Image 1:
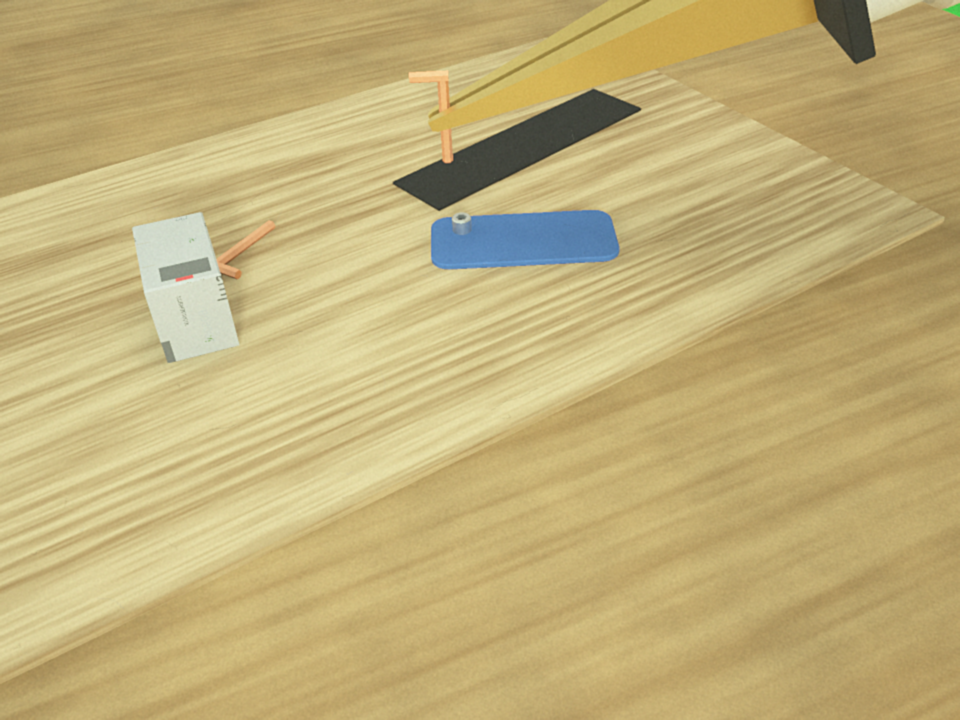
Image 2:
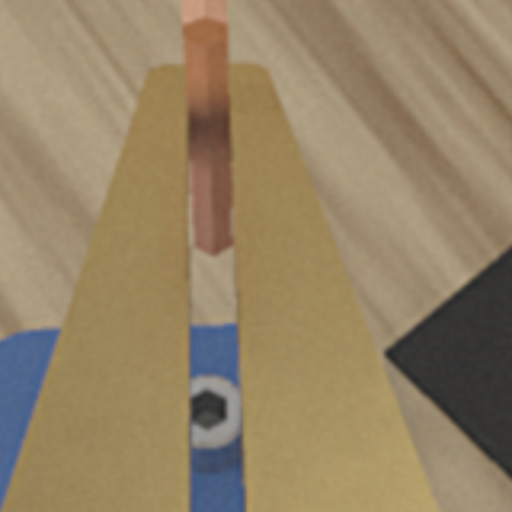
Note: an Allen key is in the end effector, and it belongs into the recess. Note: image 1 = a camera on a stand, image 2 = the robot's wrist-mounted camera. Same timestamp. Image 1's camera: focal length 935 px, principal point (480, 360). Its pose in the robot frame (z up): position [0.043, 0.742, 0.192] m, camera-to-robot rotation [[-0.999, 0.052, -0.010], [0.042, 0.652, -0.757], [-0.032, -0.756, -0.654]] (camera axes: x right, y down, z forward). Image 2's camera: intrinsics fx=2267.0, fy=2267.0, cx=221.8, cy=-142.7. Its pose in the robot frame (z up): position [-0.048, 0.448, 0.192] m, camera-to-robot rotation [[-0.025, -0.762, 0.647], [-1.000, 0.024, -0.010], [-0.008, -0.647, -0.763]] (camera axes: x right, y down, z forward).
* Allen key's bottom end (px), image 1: (447, 160)
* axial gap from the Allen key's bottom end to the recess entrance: 2.3 cm
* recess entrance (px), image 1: (461, 217)
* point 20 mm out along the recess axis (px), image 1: (458, 168)
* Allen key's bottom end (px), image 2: (213, 238)
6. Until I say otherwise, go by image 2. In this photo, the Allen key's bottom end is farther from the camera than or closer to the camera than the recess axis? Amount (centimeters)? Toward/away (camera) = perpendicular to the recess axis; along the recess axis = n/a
farther, 0.4 cm
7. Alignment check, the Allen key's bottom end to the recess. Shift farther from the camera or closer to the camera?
closer
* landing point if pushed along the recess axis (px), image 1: (451, 216)
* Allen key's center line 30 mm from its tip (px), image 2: (205, 20)
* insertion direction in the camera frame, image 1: [0.03, 0.76, 0.65]
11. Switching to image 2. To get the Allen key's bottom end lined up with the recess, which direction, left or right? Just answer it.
left
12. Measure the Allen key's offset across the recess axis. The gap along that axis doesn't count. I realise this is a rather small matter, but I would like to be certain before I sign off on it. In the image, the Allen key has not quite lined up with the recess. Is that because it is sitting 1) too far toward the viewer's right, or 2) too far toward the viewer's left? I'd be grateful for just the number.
1
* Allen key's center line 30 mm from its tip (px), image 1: (442, 79)
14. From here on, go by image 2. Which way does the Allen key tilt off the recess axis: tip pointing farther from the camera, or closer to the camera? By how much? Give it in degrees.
0°
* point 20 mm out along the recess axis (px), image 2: (203, 296)
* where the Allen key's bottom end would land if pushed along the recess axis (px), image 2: (216, 370)
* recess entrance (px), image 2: (207, 409)
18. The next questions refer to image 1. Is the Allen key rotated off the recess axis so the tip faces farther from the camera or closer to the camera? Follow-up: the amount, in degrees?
0°
